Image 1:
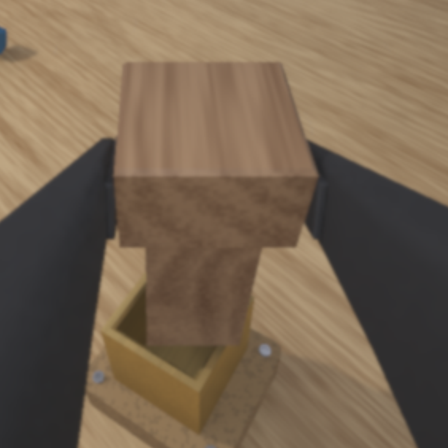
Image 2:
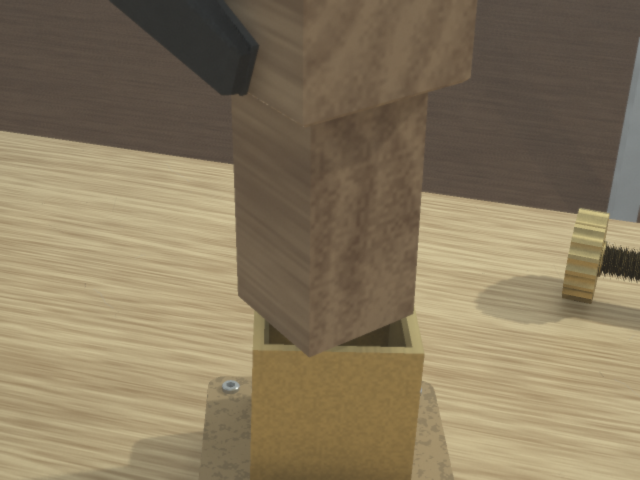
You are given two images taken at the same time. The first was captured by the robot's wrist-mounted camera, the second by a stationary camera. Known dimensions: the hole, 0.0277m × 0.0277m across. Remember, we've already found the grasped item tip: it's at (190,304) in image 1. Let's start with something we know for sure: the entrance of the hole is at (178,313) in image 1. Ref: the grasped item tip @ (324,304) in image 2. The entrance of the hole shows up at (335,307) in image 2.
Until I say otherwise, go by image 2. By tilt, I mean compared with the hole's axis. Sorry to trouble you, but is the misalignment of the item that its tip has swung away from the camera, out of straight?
Yes
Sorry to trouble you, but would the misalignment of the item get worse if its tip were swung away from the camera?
Yes
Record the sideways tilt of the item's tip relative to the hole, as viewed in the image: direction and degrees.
Right, 2°
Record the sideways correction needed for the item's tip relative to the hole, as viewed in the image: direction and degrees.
Left, 2°
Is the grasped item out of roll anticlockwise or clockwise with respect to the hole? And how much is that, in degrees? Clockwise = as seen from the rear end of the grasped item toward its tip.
anticlockwise, 34 deg
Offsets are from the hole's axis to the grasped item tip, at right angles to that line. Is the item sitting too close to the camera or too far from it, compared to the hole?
Too close
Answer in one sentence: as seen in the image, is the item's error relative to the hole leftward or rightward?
Its error is leftward.
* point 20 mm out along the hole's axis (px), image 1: (176,277)
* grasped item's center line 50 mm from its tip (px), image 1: (201,191)
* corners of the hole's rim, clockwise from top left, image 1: (165,260), (240,300), (195,376), (115,327)
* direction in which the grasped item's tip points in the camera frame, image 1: [0.00, 0.72, 0.69]
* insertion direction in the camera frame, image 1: [0.06, 0.70, 0.71]
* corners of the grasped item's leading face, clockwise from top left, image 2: (237,295), (338,258), (413,313), (309,357)
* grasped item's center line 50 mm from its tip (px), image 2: (328,79)
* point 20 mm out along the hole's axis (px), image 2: (340,222)
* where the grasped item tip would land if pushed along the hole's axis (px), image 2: (324,315)
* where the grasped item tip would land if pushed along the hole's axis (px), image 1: (191,309)
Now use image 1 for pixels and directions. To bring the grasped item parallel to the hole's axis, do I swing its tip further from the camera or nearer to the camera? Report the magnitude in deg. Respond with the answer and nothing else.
further, 2 deg
